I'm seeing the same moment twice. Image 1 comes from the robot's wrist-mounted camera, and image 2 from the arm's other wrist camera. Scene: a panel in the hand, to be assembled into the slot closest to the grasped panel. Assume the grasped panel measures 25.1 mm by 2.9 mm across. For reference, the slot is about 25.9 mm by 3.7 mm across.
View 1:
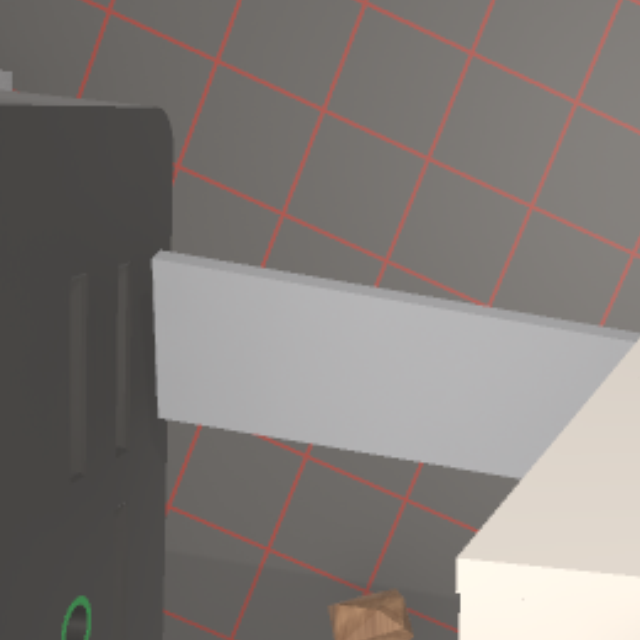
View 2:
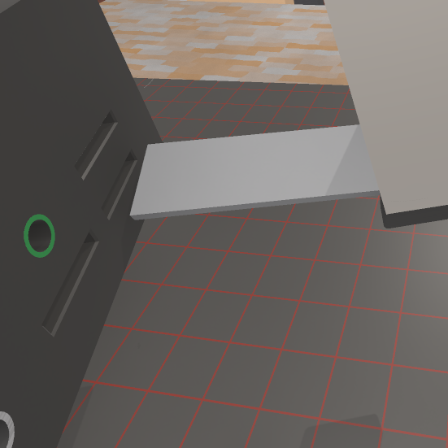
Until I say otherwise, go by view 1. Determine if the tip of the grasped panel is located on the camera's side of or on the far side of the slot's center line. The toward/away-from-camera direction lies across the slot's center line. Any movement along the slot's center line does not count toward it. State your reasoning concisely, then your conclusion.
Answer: View 1: tip at [158, 335], slot at [123, 360]
View 2: tip at [140, 180], slot at [121, 181]
Let g be the gap along the axis, d the offset away from view 1's camera, and s the offset downward in view 1
s ≈ -3.9 mm
In view 1 it looks 4.1 mm out along the axis: 0.93 g + 0.37 d = 4.1
In view 2 it looks 0.5 mm across the axis (down is positive): 0.91 d + 0.42 s = 0.5
Solving: g = 3.5 mm, d = 2.3 mm
Answer: far side
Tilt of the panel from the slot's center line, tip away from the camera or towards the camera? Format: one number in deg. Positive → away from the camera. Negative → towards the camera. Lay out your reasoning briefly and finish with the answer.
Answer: If it were straight, the panel would be seen about 70° from end-on
It's seen about 71° from end-on
Its rear end leans 71 - 70 = 1° away from the camera, so its tip points towards the camera
Answer: -1
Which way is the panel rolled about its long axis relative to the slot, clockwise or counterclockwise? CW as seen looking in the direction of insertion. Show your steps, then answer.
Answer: Across its tip, its midline runs from [155, 254] to [161, 412]
Matched to the slot, that would run from [166, 247] to [150, 422]
So it's rolled about 18° counterclockwise
Answer: counterclockwise
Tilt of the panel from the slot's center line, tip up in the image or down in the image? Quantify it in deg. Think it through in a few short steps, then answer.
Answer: Tip at [158, 335]
50 mm back along its center line: [511, 396]
If it were straight, that would be at [514, 373]
The difference has a component of 22.9 px down in the image
At about 7.09 px/mm, that's 22.9 / 7.09 = 3.2 mm
Its rear end leans asin(3.2 / 50) = 4° that way, so its tip points up in the image
Answer: up, 4°
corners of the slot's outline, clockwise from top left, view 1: [119, 268], [130, 266], [127, 448], [117, 454]
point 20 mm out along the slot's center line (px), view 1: [268, 375]
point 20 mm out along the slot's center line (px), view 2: [191, 172]
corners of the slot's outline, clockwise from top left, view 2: [131, 150], [136, 159], [108, 217], [102, 208]
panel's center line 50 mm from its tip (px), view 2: [306, 164]
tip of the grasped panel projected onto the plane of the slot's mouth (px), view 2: [128, 182]
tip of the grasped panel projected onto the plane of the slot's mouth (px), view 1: [133, 333]
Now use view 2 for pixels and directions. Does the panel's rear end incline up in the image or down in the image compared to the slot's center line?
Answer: down
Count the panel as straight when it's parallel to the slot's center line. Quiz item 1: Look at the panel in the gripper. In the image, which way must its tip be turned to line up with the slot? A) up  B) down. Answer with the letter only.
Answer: B
